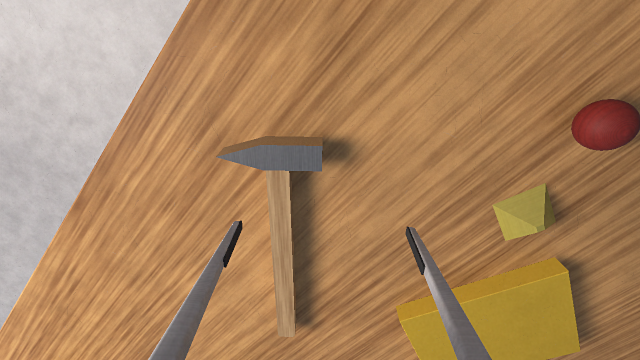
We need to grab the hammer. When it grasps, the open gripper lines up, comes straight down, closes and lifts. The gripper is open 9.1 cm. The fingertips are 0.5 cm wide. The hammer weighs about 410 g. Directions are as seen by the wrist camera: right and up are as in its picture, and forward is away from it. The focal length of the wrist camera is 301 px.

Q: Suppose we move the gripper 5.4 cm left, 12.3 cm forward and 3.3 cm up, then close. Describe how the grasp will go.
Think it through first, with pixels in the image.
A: Open fingertips: [219, 171] and [313, 174]
Their height above the table: 1.1 cm
Way in: clear.
The fingers overlap it by 0.7 cm from their tips.
Width at the pads: 2.1 cm
Once gripped, the pads press on it head-on.
Weight: about 410 g
Center of mass: [281, 171], 0.4 cm horizontally from the middle of where it's gripped
The pads can hold that.
Answer: It's held firmly, and lifts cleanly.

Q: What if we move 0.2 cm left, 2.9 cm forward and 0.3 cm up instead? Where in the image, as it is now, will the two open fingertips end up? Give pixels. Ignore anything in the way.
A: [250, 212] and [389, 217]

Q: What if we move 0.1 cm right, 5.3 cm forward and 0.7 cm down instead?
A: [262, 223] and [386, 227]
